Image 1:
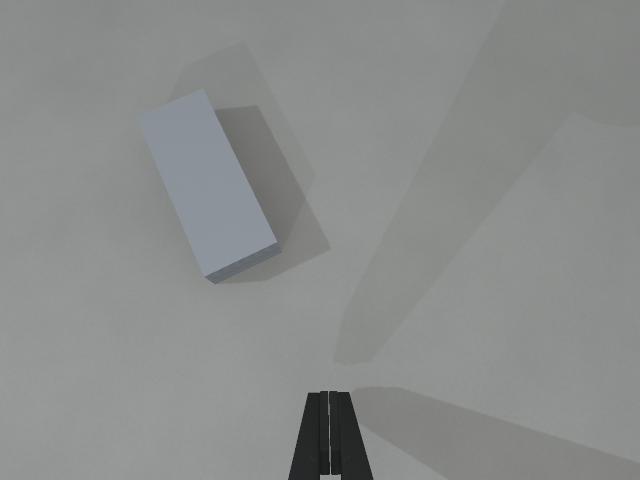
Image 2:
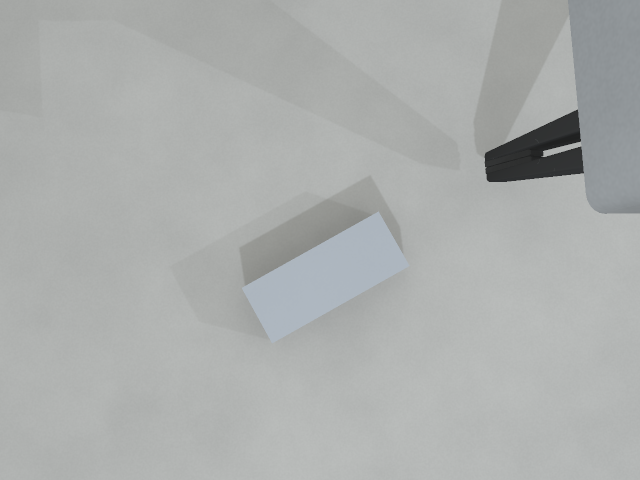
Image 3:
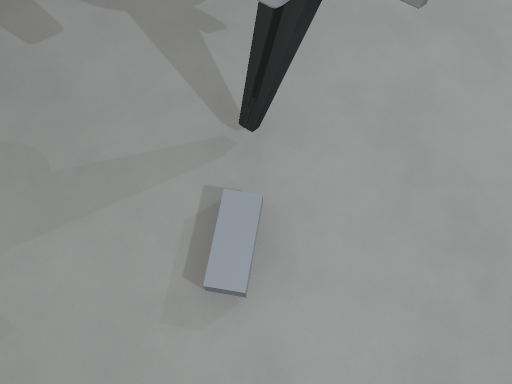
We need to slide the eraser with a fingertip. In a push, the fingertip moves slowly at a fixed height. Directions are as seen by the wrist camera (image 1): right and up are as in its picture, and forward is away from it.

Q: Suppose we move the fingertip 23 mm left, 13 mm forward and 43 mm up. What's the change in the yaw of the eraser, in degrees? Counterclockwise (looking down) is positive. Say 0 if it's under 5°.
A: 0
